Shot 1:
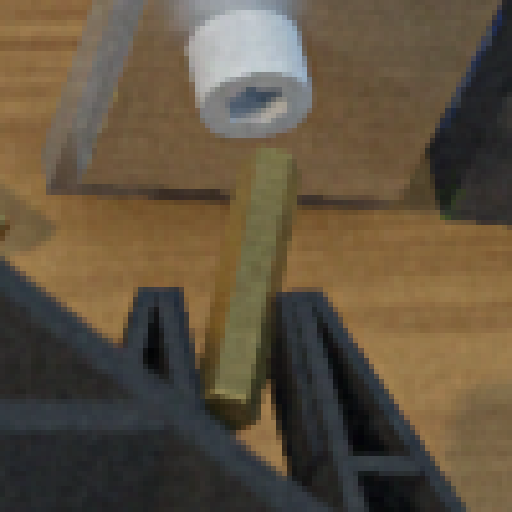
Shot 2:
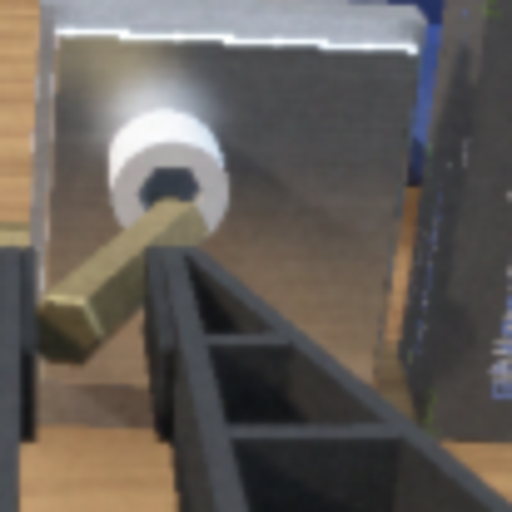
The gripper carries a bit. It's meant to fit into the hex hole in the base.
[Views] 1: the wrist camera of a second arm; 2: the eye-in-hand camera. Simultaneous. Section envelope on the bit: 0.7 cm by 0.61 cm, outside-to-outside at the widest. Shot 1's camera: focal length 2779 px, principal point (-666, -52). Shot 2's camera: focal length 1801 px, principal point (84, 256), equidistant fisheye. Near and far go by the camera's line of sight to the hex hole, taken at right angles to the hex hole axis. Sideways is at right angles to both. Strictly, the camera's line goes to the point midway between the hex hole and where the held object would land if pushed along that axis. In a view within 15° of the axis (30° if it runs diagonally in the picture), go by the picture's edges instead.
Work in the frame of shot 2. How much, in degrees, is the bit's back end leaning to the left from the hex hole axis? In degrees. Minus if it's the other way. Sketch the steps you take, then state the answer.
Tip at (178, 227)
30 mm back along its center line: (99, 299)
If it were straight, that would be at (203, 359)
The difference has a component of 91.1 px to the left
At about 11.17 px/mm, that's 91.1 / 11.17 = 8.2 mm
Its back end leans asin(8.2 / 30) = 16° that way, so its tip points to the right
Final answer: 16
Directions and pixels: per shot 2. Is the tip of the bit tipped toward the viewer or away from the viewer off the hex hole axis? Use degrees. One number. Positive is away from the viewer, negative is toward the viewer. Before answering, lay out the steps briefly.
Tip at (178, 227)
30 mm back along its center line: (99, 299)
If it were straight, that would be at (203, 359)
The difference has a component of 68.7 px toward the viewer
At about 9.86 px/mm, that's 68.7 / 9.86 = 7.0 mm
Its back end leans asin(7.0 / 30) = 13° that way, so its tip points away from the viewer
Final answer: 13
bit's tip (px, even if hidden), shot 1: (270, 166)
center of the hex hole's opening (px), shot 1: (256, 106)
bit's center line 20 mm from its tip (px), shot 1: (249, 281)
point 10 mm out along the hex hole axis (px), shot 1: (270, 174)
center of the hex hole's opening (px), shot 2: (170, 195)
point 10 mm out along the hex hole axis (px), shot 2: (177, 231)
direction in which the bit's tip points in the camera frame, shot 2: [0.28, -0.23, 0.93]
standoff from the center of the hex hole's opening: 8.9 mm
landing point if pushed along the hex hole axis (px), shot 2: (172, 195)
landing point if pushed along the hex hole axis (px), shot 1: (257, 106)
